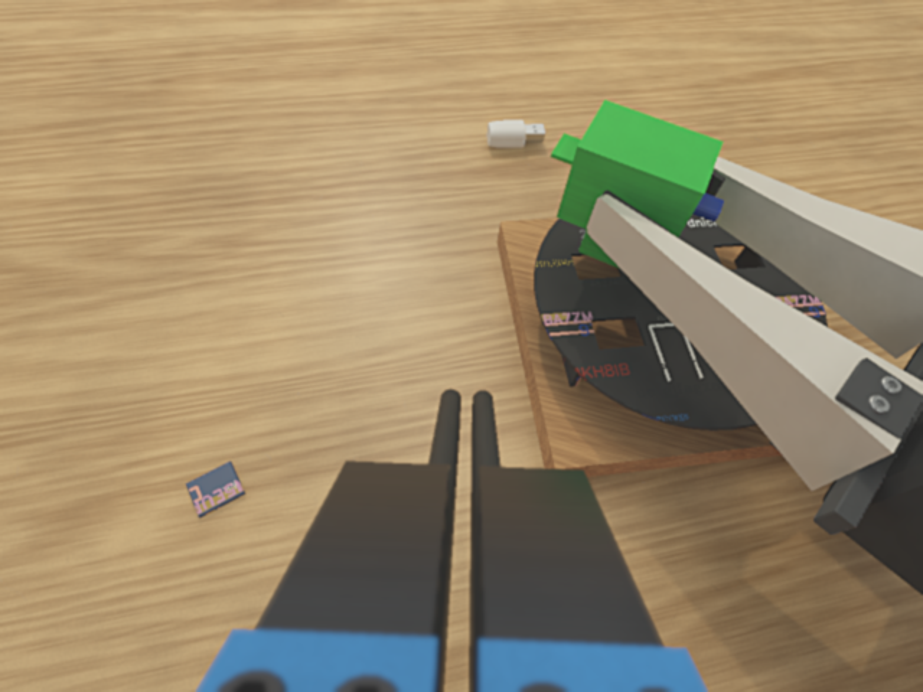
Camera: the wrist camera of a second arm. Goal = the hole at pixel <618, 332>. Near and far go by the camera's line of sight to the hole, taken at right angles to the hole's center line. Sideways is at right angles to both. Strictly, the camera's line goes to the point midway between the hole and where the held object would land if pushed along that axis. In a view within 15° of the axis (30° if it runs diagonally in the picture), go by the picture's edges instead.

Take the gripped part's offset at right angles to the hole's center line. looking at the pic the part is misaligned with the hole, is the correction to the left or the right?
to the right
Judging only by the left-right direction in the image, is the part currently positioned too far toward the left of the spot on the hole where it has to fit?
Yes
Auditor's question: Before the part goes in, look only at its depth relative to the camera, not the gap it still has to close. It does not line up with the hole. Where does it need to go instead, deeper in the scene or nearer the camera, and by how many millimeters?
Nearer the camera, 29 mm
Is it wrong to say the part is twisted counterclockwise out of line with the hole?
Yes
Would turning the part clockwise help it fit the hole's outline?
No.
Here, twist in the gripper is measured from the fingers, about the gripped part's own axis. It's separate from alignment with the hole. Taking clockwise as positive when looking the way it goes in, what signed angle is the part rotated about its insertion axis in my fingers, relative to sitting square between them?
-18°
